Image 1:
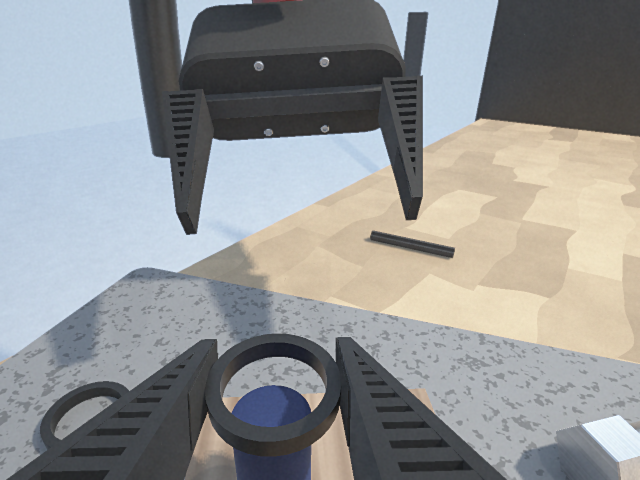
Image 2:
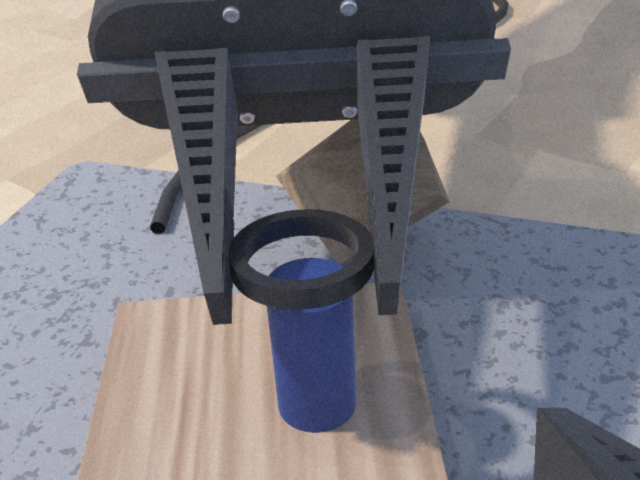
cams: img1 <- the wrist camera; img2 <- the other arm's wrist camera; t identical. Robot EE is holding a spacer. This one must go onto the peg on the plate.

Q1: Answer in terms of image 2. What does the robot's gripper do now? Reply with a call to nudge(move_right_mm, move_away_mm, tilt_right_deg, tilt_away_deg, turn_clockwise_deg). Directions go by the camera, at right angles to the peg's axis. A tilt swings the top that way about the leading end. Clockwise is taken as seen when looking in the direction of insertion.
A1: nudge(1.2, 1.4, 0, -2, 0)
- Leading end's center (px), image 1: [274, 394]
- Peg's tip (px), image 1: [271, 416]
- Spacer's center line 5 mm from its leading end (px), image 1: [274, 382]
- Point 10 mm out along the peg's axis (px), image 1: [269, 391]
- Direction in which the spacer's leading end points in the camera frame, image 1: [-0.01, 0.86, 0.51]
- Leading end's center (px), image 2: [302, 266]
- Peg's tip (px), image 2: [308, 283]
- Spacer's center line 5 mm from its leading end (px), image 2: [301, 250]
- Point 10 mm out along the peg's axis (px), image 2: [306, 253]
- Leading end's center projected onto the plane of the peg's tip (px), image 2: [304, 287]
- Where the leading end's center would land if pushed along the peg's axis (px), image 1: [275, 412]

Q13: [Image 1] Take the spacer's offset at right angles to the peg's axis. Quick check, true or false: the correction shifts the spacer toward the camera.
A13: True

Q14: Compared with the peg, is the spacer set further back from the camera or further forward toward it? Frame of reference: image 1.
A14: Further back
